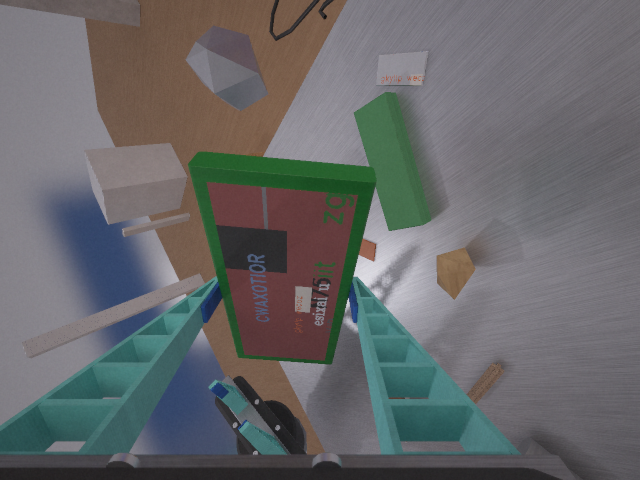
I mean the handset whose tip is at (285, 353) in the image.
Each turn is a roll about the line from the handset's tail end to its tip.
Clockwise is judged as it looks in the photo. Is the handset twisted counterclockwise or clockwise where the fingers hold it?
clockwise

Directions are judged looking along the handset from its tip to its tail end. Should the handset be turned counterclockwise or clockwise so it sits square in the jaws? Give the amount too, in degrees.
2° clockwise

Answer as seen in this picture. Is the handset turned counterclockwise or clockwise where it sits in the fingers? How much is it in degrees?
2° clockwise

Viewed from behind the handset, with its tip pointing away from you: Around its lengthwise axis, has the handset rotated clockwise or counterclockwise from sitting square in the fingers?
clockwise
